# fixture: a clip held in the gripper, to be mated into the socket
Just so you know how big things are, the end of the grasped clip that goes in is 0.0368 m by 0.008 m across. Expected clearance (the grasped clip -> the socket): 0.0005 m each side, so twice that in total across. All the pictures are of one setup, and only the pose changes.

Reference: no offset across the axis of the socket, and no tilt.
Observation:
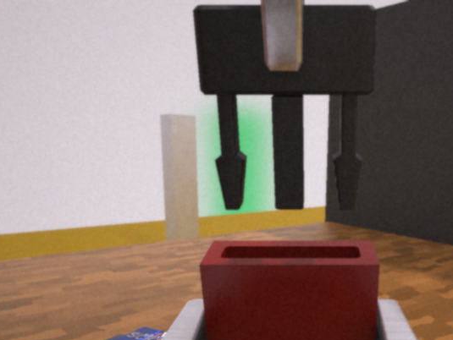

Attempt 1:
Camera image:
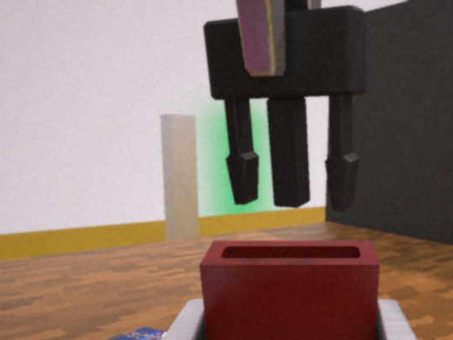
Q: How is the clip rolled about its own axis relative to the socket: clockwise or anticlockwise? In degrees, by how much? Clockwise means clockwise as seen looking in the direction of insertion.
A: 23° clockwise

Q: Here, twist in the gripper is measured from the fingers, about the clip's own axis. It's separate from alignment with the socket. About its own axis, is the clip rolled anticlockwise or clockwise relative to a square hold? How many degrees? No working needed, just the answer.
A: 0°

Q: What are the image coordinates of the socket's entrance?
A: (291, 252)

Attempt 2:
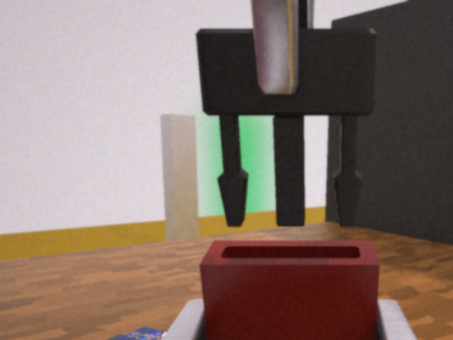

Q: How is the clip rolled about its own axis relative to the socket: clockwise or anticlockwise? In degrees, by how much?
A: 0°

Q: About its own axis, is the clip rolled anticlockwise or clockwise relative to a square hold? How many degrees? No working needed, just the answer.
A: 8° anticlockwise

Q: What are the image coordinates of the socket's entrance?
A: (291, 252)

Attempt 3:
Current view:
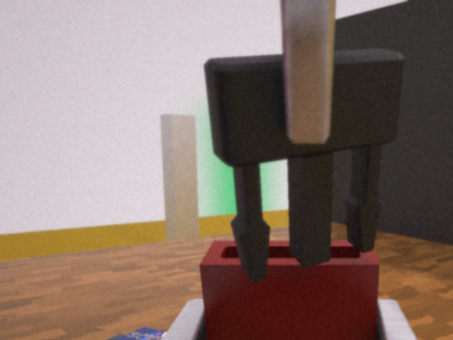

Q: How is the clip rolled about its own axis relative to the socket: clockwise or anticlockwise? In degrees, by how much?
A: 27° anticlockwise

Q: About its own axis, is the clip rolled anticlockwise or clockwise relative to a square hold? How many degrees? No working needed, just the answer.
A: 27° anticlockwise

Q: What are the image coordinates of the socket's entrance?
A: (291, 252)

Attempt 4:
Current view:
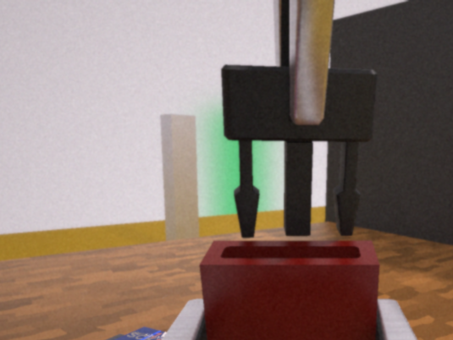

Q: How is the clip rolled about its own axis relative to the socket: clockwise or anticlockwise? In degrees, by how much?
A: 8° anticlockwise

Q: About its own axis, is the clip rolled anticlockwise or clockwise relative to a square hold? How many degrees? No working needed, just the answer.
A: 6° clockwise

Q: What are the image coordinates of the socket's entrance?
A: (291, 252)

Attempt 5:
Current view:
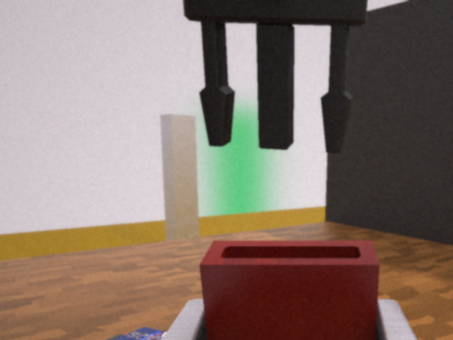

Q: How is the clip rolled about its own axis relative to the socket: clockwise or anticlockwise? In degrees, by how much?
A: 7° clockwise

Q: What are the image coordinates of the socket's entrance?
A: (291, 252)

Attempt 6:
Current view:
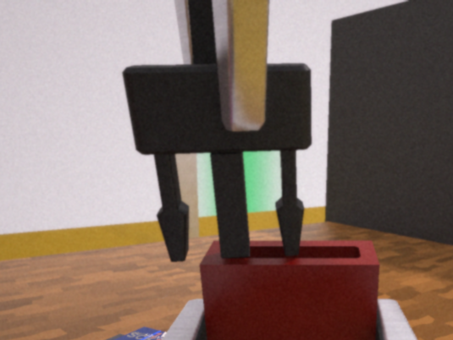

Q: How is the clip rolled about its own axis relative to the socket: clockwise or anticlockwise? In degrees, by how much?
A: 7° anticlockwise

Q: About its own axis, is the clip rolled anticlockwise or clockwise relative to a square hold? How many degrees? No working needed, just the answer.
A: 24° clockwise

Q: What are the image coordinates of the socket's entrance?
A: (291, 252)

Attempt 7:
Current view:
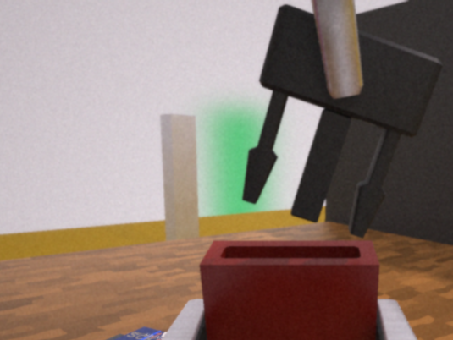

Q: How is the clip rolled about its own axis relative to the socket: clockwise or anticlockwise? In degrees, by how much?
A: 0°

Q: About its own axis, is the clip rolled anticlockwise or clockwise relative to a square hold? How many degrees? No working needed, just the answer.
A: 2° clockwise

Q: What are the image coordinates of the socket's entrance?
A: (291, 252)
